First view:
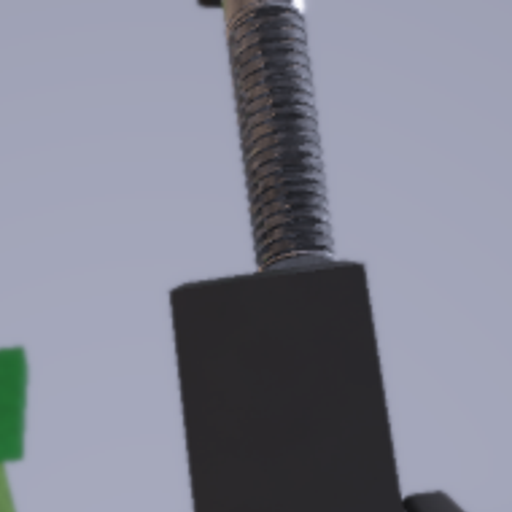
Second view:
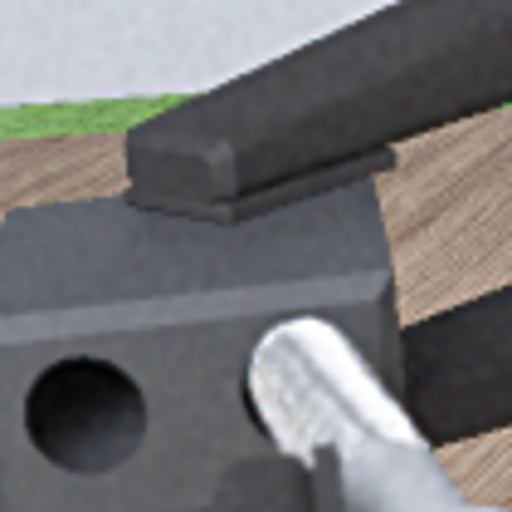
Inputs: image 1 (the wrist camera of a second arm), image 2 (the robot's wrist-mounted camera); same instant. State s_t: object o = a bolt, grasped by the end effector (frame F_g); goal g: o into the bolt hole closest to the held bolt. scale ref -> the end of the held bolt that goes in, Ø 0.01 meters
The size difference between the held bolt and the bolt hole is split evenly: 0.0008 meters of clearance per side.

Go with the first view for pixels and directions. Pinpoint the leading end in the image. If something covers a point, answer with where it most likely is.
[296, 271]

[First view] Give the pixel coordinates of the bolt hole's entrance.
[276, 303]

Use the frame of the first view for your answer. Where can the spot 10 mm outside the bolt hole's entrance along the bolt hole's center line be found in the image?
[266, 230]

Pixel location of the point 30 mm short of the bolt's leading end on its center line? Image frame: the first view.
[265, 34]

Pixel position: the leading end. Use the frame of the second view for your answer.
[302, 372]

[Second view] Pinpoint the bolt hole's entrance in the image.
[304, 390]

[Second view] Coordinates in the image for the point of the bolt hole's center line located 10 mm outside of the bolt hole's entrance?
[306, 428]

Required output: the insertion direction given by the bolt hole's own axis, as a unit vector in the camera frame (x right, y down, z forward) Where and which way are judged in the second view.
[0.01, -0.47, 0.88]

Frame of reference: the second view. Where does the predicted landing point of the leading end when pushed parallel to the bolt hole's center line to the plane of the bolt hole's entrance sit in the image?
[301, 359]

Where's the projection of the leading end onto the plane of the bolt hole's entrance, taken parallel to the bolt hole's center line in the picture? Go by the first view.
[300, 299]

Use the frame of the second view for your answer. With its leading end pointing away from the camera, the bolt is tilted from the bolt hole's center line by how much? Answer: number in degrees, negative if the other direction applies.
0.0

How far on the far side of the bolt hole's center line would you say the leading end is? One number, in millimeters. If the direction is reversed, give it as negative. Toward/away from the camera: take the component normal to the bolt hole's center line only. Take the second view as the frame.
-2.9

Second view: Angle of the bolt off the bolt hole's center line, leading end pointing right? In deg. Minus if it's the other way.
-10.4

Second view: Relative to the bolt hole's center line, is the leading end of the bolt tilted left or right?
Left
